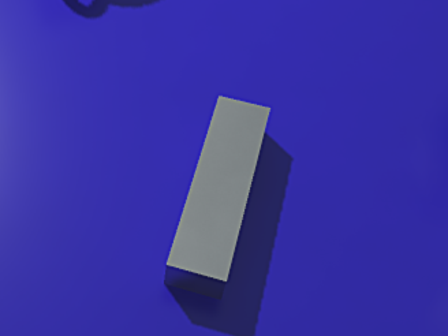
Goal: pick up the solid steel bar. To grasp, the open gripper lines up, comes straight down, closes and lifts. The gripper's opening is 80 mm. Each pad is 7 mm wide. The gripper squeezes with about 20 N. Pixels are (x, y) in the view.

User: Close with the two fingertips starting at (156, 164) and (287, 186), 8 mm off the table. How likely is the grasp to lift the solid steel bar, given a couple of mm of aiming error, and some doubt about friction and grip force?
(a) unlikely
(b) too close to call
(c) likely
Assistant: c
